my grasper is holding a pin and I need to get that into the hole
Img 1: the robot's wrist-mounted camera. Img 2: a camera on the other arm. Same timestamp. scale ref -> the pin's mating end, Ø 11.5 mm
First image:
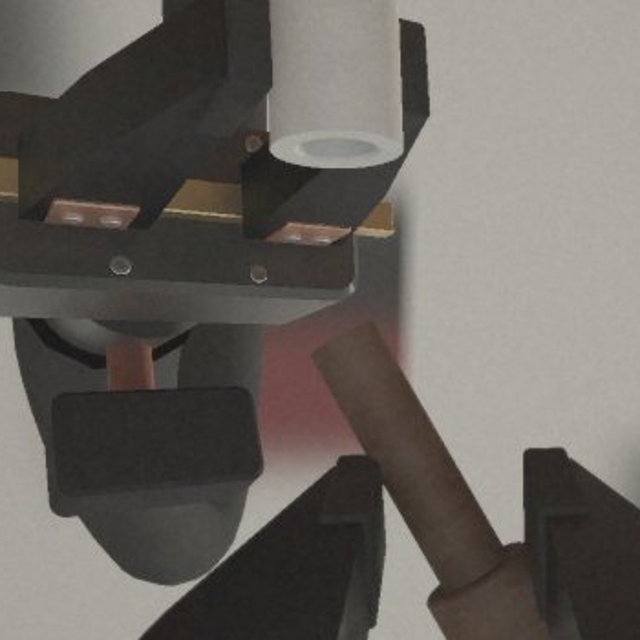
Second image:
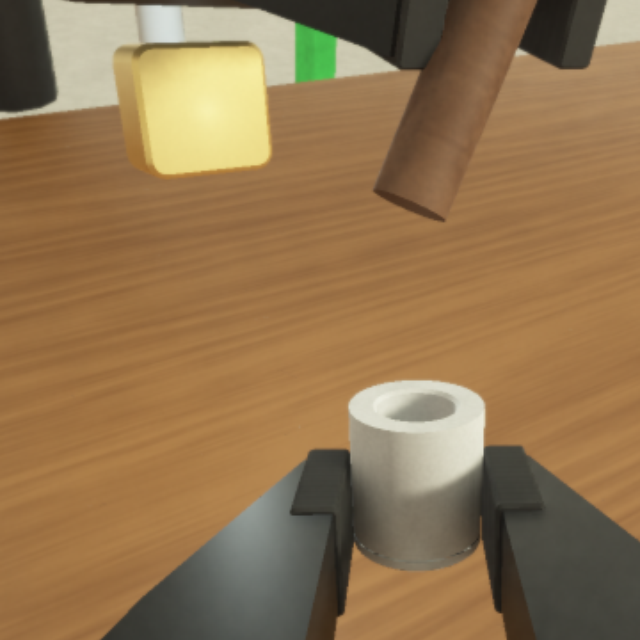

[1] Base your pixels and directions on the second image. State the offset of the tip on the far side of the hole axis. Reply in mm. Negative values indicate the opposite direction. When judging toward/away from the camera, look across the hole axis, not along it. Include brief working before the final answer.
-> The second image: tip at [409, 205], hole at [416, 404]
The first image: tip at [342, 338], hole at [337, 151]
Let g be the gap along the axis, d the offset away from the second image's camera, and s the offset to the right in the second image
s ≈ -0.9 mm
In the second image it looks 28.8 mm out along the axis: 0.92 g + 0.38 d = 28.8
In the first image it looks 28.8 mm out along the axis: 0.96 g - 0.25 d + 0.12 s = 28.8
Solving: g = 30.6 mm, d = 1.8 mm
Final answer: 1.8
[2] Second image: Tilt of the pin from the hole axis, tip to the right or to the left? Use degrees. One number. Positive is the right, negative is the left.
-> -23
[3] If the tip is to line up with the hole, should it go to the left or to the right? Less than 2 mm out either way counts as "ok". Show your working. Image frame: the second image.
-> Tip at [409, 205], hole at [416, 404]
Gap along the axis ≈ 30.5 mm
Pushed straight in, it lands at [410, 400]
Its miss has a component of 5.9 px to the left
Scale that way ≈ 6.32 px/mm
Offset = 5.9 / 6.32 = 0.9 mm
Final answer: ok
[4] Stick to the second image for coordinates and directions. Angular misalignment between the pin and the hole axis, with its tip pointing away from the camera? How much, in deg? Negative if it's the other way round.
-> -16
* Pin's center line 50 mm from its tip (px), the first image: [500, 614]
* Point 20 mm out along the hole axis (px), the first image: [341, 274]
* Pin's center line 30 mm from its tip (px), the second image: [490, 7]
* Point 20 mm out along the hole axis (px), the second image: [415, 279]
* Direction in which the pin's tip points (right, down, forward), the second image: [-0.39, 0.92, 0.09]
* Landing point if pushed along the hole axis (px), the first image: [336, 147]
